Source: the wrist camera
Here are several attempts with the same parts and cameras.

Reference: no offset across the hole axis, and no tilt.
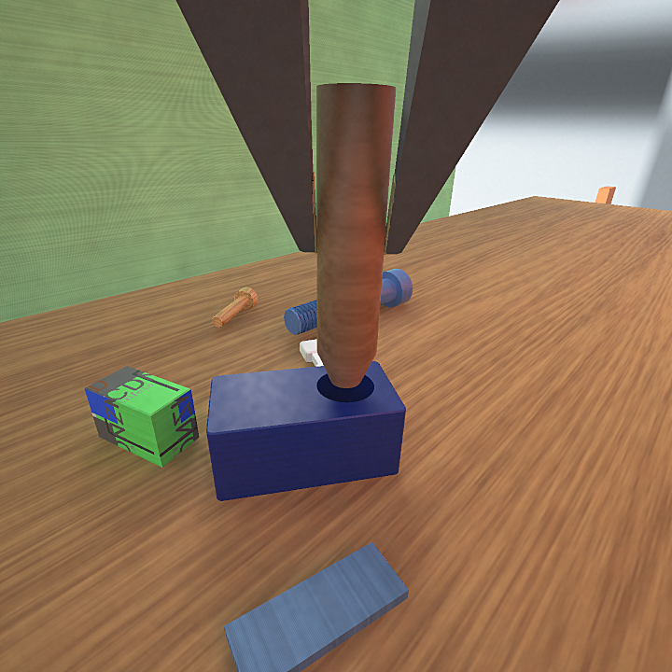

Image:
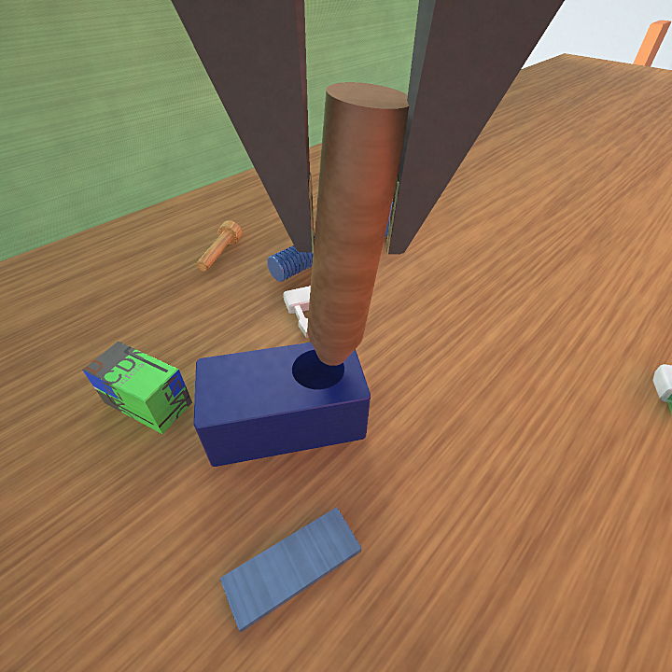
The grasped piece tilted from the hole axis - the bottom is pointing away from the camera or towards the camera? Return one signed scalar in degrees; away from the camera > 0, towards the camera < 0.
-0.4
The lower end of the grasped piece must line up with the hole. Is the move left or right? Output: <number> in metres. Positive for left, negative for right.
+0.007
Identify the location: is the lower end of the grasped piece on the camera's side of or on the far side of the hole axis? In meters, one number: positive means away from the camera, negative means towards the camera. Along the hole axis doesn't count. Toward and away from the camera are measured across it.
+0.002
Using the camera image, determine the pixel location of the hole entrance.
(318, 368)
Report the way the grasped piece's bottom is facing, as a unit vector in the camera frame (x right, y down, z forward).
[-0.11, 0.71, 0.70]
